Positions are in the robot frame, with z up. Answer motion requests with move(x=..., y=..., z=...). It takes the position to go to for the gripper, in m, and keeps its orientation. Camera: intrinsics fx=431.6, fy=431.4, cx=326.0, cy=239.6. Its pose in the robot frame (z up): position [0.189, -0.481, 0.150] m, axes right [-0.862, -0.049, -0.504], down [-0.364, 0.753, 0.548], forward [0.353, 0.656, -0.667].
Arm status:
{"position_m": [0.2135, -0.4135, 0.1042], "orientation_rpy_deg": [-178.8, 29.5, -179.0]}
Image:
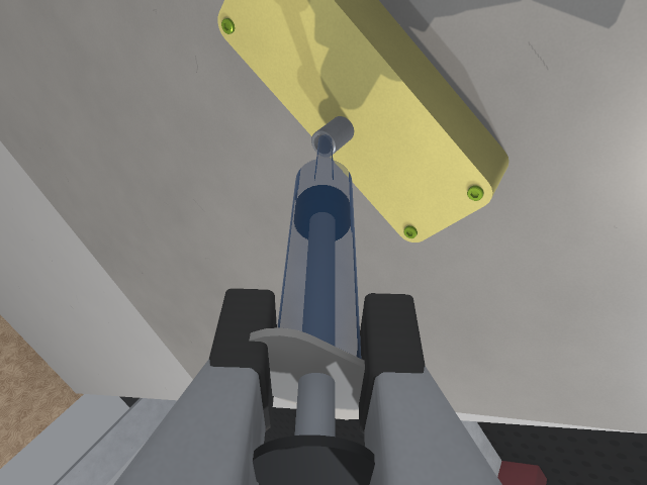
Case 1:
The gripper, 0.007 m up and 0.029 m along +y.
move(x=0.2135, y=-0.3845, z=0.1112)
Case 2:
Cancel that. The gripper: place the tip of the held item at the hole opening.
move(x=0.2152, y=-0.4109, z=0.1028)
